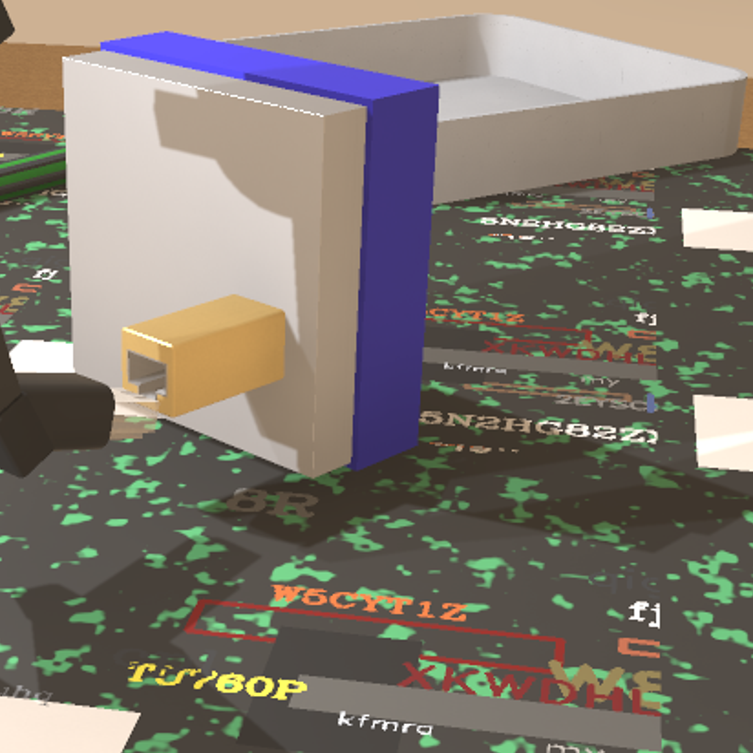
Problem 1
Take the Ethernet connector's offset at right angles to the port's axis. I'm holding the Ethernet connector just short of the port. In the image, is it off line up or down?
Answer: down

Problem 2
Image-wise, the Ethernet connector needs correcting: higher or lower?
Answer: Higher

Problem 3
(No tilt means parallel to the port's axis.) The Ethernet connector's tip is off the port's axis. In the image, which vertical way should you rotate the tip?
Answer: Up

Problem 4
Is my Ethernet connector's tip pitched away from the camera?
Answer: Yes.

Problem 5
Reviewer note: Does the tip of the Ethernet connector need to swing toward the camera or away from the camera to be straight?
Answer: The tip needs to swing 8° toward the camera.

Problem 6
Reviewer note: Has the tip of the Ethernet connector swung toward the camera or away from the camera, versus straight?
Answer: The tip has swung 8° away from the camera.

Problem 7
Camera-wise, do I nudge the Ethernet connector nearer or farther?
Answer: farther

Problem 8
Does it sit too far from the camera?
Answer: No.
